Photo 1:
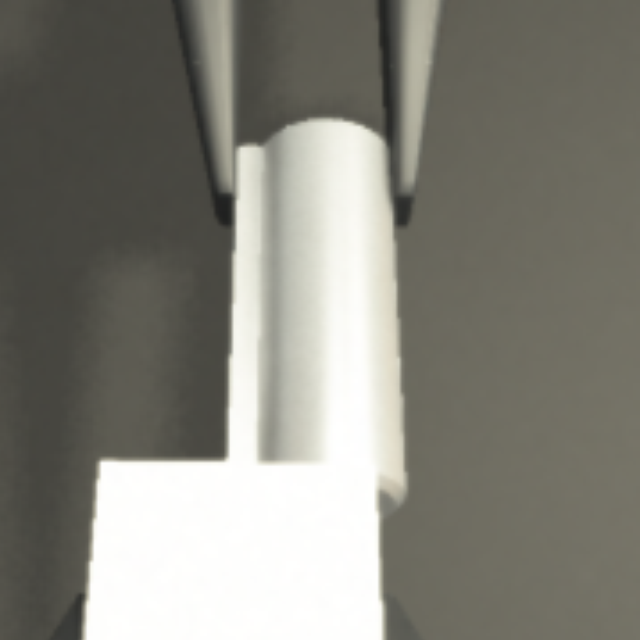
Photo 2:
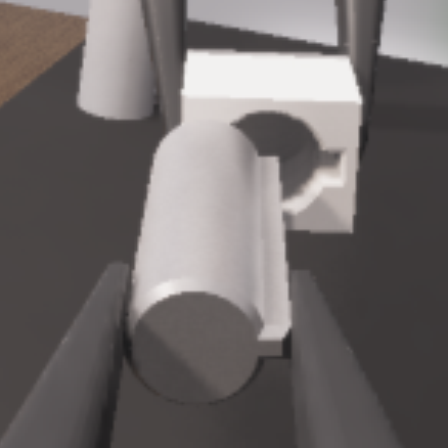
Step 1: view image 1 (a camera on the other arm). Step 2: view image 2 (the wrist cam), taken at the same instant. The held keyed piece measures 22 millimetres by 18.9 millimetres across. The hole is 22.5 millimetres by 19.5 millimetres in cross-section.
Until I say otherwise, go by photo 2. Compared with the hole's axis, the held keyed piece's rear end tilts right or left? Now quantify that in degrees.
0°
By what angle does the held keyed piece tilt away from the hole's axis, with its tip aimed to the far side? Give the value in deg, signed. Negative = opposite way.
0
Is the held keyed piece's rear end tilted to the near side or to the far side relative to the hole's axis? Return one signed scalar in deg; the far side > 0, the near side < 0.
0
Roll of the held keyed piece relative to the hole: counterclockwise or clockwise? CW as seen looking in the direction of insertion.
counterclockwise
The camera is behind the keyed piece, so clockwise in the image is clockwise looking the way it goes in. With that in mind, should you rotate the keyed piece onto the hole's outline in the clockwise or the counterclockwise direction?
Rotate it in the clockwise direction.
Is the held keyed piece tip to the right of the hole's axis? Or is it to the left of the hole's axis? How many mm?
10.9 mm left
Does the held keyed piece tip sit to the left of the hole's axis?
yes
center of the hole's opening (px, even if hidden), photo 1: [239, 504]
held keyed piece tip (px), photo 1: [328, 505]
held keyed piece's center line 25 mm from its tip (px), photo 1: [326, 324]
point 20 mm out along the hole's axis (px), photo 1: [242, 357]
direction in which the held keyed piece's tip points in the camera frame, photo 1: [-0.03, 0.84, -0.55]
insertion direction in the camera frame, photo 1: [-0.02, 0.83, -0.55]
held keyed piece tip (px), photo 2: [207, 166]
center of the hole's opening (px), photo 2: [268, 165]
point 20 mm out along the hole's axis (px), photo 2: [272, 221]
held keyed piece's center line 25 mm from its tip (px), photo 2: [202, 238]
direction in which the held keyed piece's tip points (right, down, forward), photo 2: [0.03, -0.23, 0.97]
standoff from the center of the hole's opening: 0.2 mm
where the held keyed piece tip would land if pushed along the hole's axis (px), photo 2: [207, 166]
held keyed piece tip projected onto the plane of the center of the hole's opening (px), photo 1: [328, 507]
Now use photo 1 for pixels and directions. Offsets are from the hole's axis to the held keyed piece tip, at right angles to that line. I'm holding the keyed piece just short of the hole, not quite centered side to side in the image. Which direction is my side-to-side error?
Rightward.
